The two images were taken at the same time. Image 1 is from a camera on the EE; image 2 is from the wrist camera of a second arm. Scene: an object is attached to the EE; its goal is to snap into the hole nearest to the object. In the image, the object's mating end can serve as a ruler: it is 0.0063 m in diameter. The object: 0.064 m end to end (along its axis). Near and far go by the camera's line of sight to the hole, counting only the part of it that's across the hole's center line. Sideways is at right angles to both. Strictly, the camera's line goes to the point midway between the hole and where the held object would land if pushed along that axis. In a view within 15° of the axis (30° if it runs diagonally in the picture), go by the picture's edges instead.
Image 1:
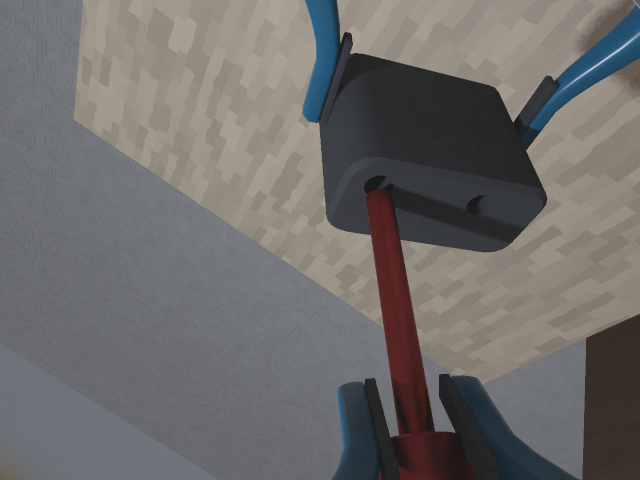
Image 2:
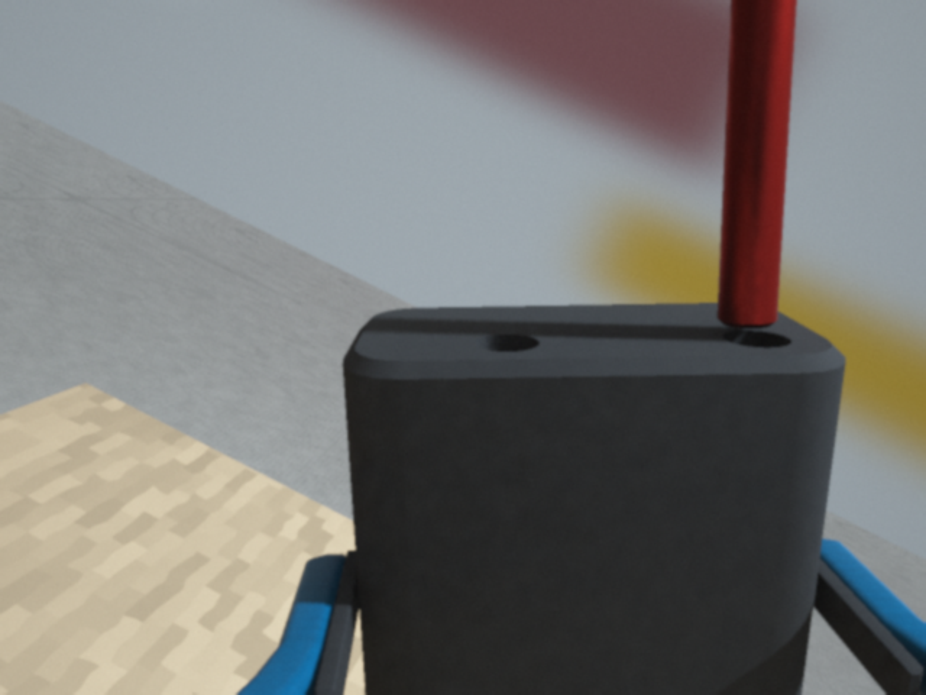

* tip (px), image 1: (378, 195)
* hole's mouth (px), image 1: (379, 186)
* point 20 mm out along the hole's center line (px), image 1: (391, 254)
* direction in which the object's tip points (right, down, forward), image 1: [-0.05, -0.81, 0.59]
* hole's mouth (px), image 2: (756, 338)
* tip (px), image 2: (746, 324)
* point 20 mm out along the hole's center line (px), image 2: (774, 149)
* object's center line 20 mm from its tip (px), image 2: (756, 137)
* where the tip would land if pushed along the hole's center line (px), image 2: (745, 334)
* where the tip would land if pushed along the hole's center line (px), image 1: (378, 192)

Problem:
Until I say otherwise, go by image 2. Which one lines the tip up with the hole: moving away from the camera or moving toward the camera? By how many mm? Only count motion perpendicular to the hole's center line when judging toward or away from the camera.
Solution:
1.5 mm toward

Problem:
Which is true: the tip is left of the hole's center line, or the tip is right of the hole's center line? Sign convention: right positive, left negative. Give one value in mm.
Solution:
-1.2

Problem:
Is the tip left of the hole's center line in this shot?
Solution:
yes

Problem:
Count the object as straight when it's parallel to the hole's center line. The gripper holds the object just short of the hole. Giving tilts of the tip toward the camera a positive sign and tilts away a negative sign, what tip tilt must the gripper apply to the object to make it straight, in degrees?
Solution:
-2°

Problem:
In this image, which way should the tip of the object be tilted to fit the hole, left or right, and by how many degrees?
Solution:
Left, 2 degrees

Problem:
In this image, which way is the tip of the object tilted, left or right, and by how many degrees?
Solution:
Right, 2 degrees
